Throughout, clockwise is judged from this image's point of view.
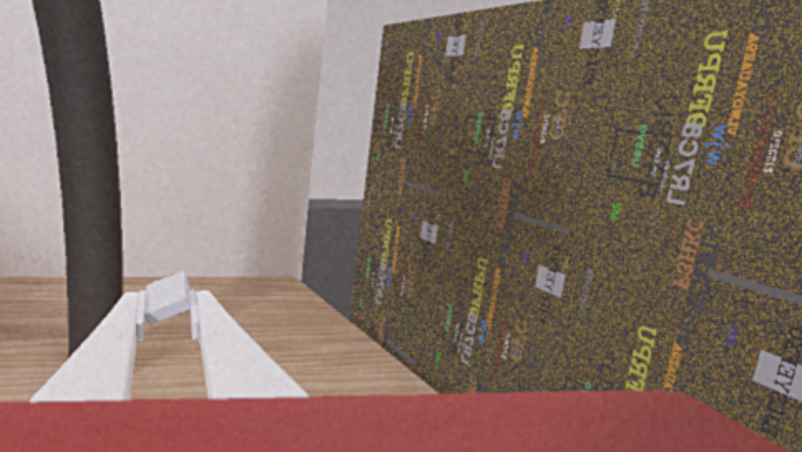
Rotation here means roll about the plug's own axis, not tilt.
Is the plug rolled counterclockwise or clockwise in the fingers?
counterclockwise
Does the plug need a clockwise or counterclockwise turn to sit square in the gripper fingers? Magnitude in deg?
clockwise, 21.7 degrees
